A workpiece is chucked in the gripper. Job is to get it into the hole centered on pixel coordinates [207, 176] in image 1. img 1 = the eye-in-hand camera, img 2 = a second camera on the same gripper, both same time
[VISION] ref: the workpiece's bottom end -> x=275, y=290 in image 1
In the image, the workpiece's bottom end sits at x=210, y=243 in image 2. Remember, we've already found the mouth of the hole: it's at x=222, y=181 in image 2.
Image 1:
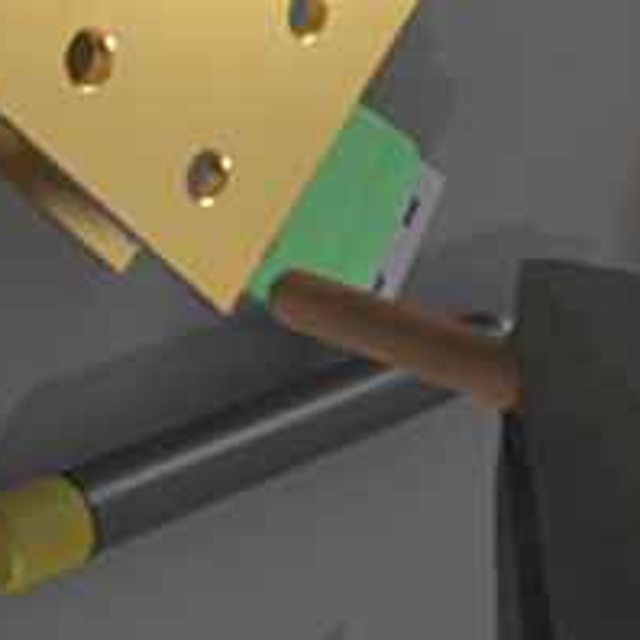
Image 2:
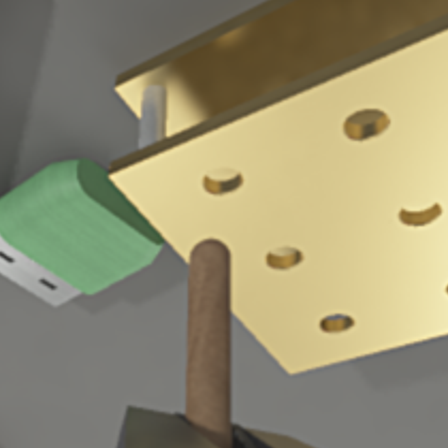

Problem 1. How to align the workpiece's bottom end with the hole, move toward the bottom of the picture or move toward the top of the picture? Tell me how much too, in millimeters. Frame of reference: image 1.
up, 10.4 mm
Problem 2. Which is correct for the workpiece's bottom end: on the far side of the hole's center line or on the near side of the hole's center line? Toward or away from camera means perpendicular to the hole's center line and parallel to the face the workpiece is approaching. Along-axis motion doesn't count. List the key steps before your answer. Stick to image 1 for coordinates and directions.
Image 1: tip at x=275, y=290, hole at x=207, y=176
Image 2: tip at x=210, y=243, hole at x=222, y=181
Let g be the gap along the axis, d the offset away from image 1's camera, and s the offset downward in image 1
s ≈ 10.4 mm
In image 1 it looks 11.3 mm out along the axis: 0.71 g + 0.71 d - 0.03 s = 11.3
In image 2 it looks -1.8 mm across the axis (right is positive): -0.7 d - 0.72 s = -1.8
Solving: g = 24.5 mm, d = -8.1 mm
Answer: near side
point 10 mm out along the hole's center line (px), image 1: x=261, y=192
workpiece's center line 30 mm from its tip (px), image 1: x=486, y=366
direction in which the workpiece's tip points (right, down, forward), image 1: [-0.65, -0.29, 0.70]
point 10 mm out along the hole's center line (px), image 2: x=222, y=225
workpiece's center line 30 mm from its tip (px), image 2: x=208, y=405
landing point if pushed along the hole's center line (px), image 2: x=211, y=130
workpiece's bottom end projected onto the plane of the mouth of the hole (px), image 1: x=138, y=239
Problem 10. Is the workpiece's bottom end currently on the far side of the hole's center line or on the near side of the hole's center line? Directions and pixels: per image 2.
near side
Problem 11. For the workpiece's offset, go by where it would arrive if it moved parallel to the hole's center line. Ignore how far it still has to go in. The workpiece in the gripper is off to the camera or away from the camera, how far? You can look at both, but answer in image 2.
To the camera, 13.0 mm.
